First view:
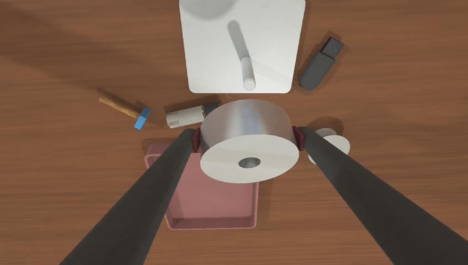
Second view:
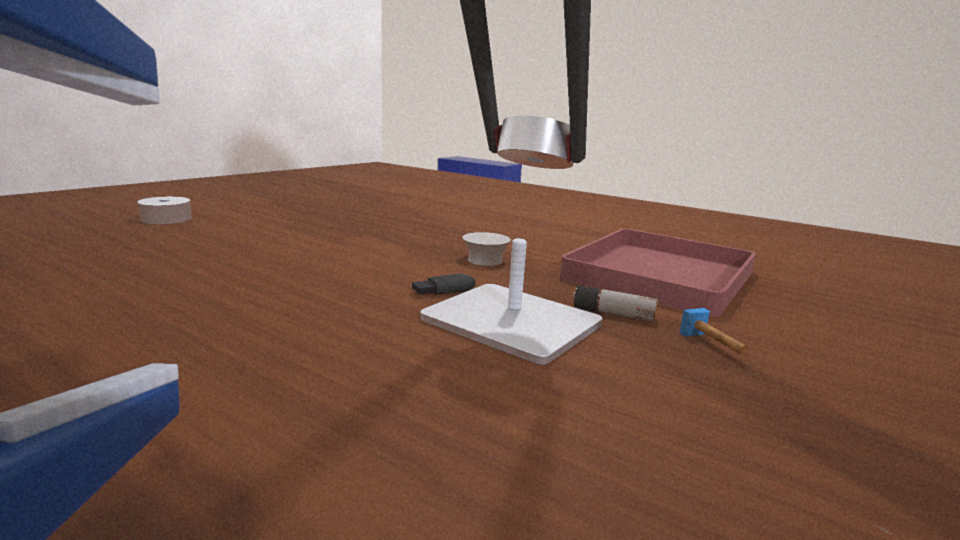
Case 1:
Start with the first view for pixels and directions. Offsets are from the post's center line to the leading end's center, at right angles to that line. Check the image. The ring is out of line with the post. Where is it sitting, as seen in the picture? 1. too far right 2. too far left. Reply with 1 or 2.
2
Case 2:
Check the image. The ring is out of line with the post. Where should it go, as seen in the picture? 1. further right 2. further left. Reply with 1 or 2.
1
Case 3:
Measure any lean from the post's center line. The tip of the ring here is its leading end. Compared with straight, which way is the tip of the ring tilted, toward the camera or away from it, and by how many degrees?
Toward the camera, 17.7°
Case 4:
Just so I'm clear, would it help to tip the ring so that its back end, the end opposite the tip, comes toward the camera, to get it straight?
Yes
